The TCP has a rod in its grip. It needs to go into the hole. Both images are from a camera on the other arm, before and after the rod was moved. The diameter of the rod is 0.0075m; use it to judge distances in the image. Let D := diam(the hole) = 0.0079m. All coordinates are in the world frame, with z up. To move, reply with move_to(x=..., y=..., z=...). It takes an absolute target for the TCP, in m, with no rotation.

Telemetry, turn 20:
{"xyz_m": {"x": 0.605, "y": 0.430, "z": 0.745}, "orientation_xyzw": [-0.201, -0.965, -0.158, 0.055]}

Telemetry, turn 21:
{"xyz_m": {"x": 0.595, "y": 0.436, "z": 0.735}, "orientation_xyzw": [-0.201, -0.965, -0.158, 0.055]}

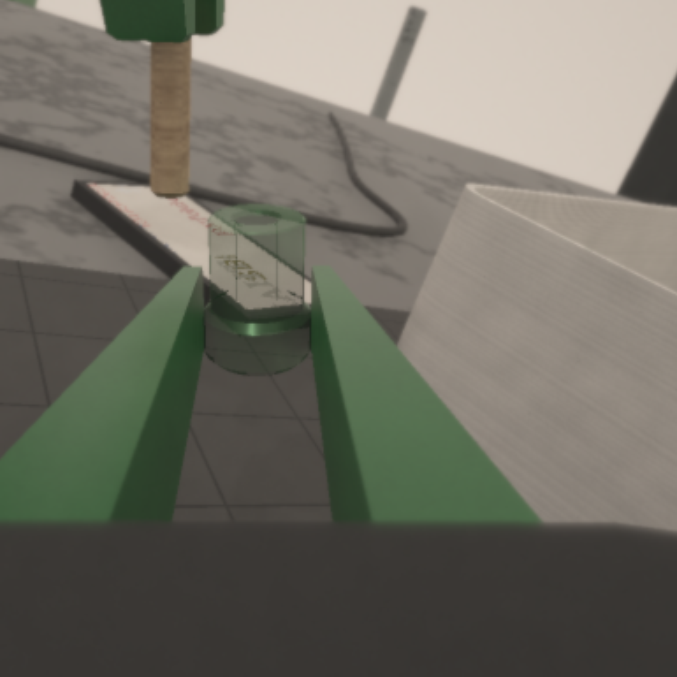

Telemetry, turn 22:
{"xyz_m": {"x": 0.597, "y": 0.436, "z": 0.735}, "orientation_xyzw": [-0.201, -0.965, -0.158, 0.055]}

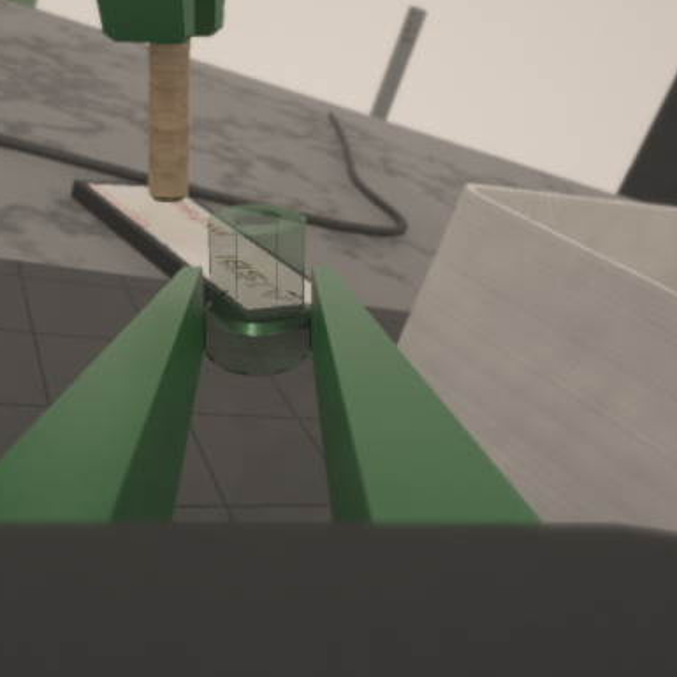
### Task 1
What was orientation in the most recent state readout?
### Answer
[-0.201, -0.965, -0.158, 0.055]
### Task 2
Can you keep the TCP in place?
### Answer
move_to(x=0.597, y=0.436, z=0.735)
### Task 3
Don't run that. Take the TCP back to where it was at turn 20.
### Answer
move_to(x=0.605, y=0.430, z=0.745)
